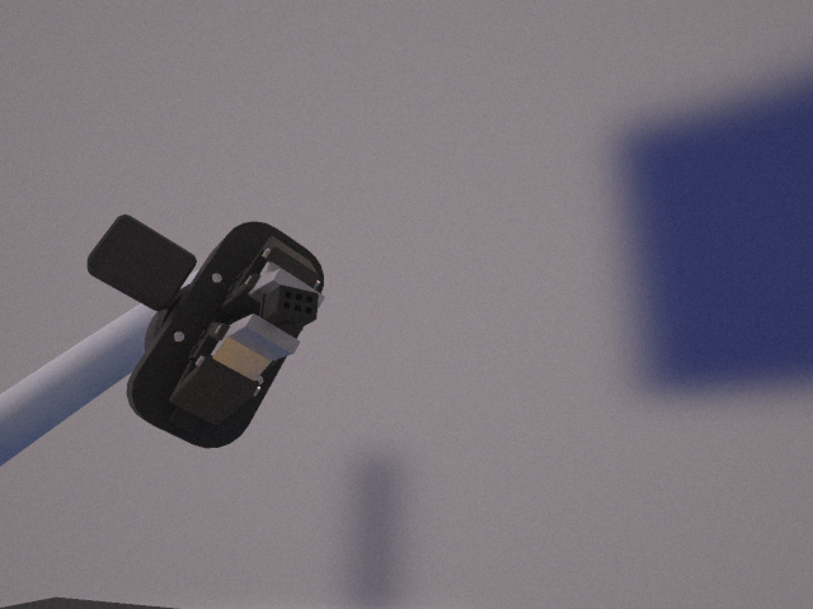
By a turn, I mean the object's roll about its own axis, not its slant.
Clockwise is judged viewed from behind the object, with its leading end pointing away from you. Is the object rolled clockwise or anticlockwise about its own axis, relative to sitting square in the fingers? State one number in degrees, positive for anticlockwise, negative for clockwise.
-21

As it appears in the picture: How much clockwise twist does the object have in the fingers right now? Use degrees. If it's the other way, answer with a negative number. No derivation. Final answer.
-21
